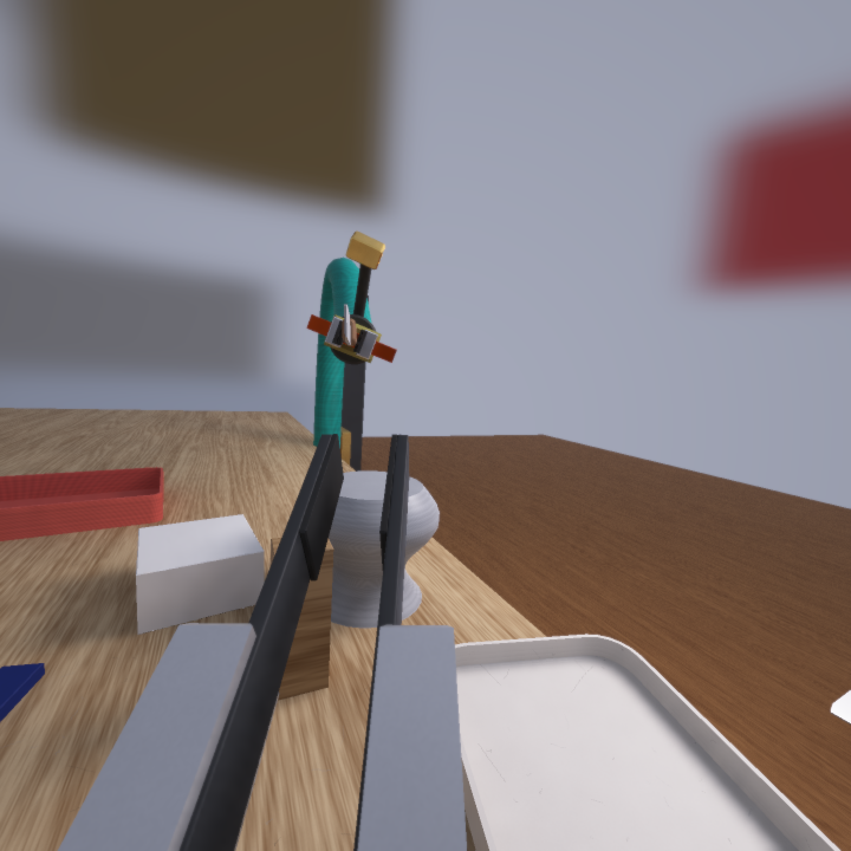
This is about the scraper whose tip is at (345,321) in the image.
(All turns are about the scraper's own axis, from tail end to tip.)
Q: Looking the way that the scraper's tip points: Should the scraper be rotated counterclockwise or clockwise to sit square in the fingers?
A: counterclockwise
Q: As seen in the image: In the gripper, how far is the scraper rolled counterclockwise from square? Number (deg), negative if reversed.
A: +22
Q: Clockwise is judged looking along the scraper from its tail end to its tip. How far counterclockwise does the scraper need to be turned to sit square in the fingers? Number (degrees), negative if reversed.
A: +22
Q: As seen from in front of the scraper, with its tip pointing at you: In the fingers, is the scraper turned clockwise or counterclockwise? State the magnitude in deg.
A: counterclockwise, 22°
